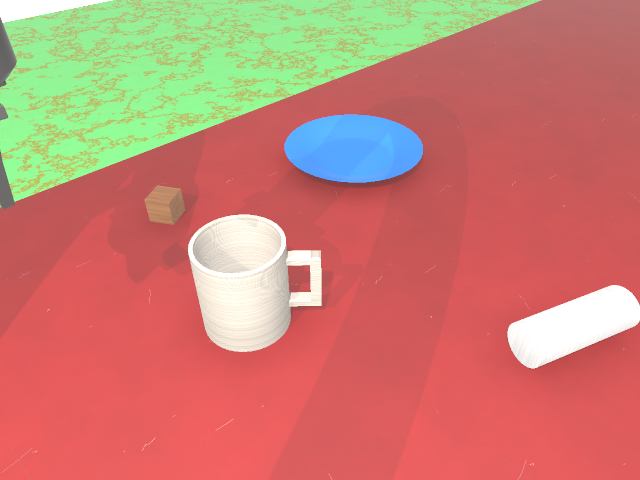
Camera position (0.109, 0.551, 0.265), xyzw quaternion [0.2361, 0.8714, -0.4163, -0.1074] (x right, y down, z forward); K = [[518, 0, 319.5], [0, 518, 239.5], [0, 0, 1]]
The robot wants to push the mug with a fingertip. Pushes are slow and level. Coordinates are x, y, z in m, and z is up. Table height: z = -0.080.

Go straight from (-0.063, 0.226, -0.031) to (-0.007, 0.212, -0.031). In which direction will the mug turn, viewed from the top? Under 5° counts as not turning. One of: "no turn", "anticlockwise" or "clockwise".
anticlockwise

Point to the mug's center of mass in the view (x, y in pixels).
(251, 288)
